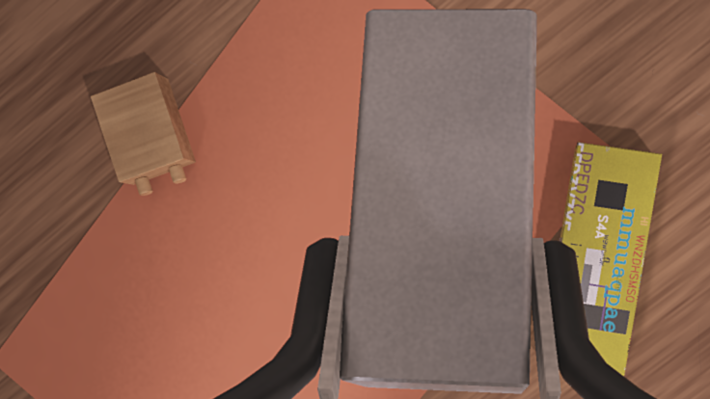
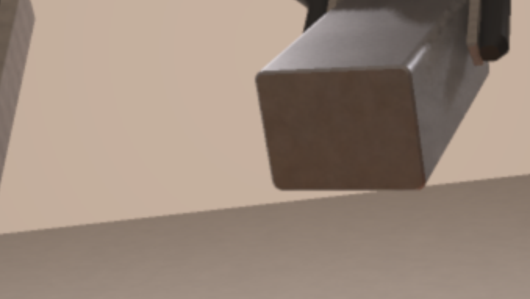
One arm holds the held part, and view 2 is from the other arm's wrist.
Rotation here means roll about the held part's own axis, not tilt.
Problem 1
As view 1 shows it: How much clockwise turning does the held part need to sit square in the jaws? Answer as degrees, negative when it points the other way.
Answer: +5
